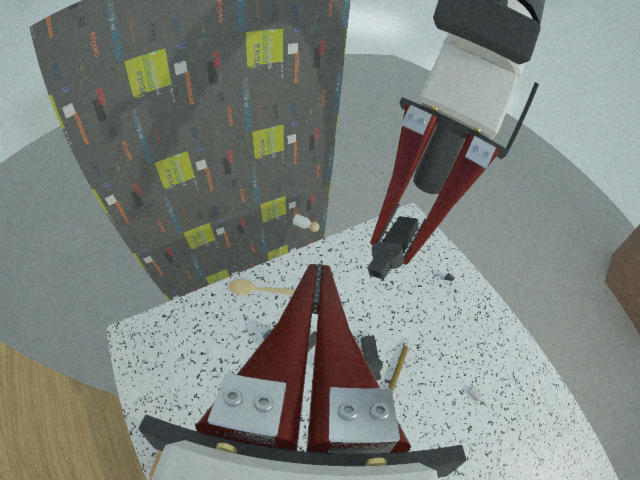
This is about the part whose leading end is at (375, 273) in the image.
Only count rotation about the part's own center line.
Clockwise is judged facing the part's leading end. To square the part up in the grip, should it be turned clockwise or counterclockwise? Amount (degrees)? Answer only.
Clockwise, 28°

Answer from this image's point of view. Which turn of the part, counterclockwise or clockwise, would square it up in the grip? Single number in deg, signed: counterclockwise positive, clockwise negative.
-28

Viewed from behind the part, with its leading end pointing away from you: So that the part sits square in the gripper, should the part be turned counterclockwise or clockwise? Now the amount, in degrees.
Counterclockwise, 28°

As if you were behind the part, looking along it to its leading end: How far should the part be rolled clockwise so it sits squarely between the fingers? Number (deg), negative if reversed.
-28
